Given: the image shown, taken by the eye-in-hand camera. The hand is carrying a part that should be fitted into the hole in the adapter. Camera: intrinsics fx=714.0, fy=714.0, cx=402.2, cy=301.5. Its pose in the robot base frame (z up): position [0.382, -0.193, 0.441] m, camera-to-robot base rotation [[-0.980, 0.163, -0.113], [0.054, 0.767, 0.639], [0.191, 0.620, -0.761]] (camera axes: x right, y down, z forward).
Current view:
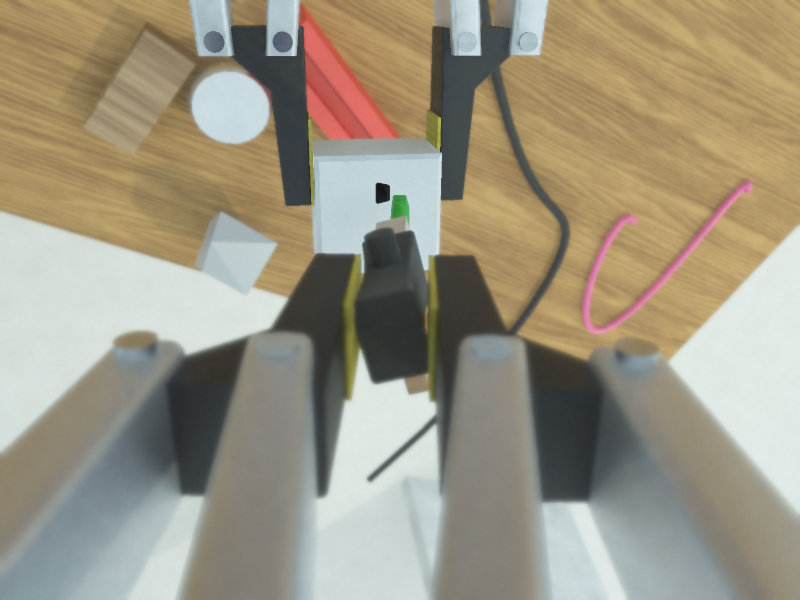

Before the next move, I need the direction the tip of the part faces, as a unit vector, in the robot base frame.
[-0.18, 0.29, -0.94]

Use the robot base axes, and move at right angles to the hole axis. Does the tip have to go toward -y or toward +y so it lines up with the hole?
-y

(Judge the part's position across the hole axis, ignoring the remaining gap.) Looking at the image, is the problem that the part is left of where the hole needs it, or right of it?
It's right of it.

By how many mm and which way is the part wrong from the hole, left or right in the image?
3.2 mm right

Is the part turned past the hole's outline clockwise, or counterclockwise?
counterclockwise

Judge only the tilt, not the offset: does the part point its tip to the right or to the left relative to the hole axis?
right

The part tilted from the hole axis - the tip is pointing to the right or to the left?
right

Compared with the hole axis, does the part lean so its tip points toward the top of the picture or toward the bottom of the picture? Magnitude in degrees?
0°

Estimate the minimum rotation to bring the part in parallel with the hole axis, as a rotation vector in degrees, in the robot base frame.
[-1, -10, -3]

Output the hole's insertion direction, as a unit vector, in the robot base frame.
[0.00, 0.28, -0.96]

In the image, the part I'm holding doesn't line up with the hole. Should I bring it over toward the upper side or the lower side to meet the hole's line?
upper

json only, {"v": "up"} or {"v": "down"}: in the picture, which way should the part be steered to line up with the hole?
{"v": "up"}

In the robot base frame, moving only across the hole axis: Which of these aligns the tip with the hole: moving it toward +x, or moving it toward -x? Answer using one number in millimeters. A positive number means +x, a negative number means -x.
+3.1

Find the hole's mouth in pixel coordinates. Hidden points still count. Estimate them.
(382, 193)

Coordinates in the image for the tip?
(401, 203)

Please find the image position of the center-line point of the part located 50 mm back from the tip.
(396, 280)

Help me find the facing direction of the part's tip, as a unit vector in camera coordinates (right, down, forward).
[0.02, -0.39, 0.92]

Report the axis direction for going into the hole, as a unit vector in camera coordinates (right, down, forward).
[-0.17, -0.38, 0.91]

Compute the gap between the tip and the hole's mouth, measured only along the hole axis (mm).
8.3 mm

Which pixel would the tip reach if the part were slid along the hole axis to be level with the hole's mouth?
(395, 194)
